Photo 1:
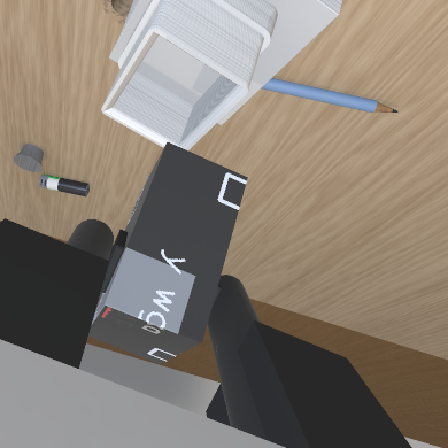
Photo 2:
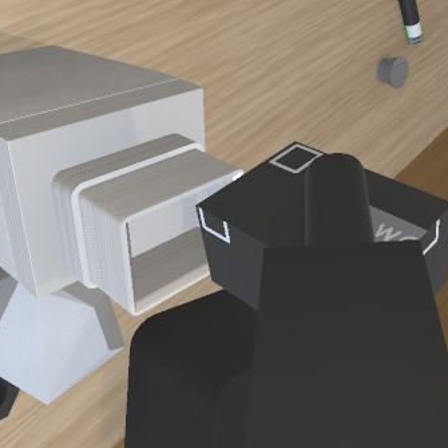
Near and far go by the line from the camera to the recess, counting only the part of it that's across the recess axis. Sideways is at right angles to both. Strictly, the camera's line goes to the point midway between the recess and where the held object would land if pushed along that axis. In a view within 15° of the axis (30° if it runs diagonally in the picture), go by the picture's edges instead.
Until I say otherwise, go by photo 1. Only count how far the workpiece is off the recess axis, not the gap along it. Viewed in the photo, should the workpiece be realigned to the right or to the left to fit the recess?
Left
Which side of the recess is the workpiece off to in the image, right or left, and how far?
Right, 15 mm
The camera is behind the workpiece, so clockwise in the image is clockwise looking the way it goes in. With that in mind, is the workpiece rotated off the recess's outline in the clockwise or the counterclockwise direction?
It's rotated off in the counterclockwise direction.
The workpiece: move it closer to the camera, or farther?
Closer
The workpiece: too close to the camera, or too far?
Too far
